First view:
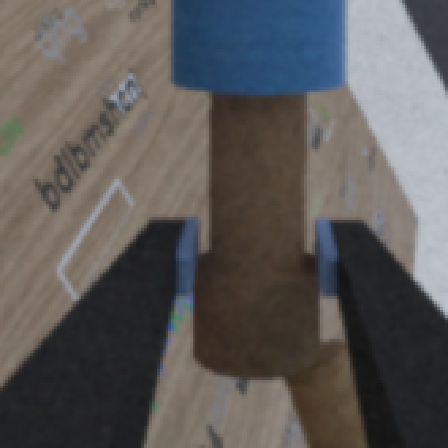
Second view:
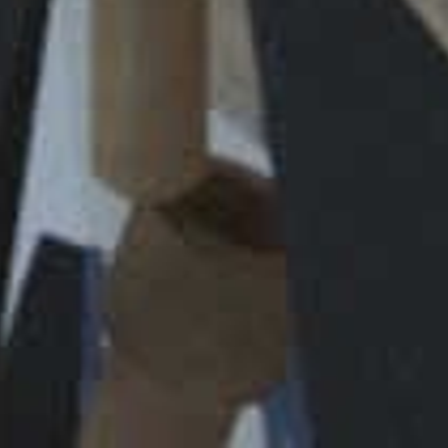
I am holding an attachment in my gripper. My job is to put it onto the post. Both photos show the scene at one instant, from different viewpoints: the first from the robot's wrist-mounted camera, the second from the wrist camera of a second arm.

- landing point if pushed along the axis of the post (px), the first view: (263, 372)
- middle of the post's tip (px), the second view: (149, 178)
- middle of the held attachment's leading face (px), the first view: (256, 352)
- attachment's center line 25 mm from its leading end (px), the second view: (155, 424)
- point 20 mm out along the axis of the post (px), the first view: (275, 236)

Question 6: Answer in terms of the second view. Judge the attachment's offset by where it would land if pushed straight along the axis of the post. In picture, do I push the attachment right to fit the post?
No

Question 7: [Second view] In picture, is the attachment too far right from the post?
Yes
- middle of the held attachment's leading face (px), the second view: (235, 209)
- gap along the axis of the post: 3.5 mm

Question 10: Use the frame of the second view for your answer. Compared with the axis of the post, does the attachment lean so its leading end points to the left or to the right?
right

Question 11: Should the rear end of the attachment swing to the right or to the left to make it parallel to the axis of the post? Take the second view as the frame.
right

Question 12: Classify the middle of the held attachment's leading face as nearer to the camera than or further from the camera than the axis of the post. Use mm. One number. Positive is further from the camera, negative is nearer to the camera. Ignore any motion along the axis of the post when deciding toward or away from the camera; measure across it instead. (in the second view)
0.4
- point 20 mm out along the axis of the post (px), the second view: (149, 360)
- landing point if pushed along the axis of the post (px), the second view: (235, 177)
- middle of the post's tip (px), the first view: (316, 354)
